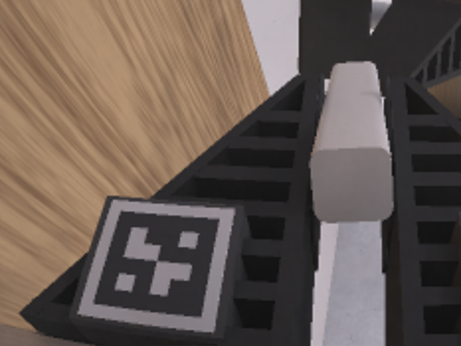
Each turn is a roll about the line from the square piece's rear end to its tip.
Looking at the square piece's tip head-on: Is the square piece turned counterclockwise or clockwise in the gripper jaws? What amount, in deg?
clockwise, 5°
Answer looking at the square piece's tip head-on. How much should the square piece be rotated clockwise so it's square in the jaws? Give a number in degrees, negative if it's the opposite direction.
-5
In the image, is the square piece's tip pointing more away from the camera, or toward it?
away
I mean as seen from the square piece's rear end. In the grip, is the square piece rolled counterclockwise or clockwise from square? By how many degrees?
counterclockwise, 5°
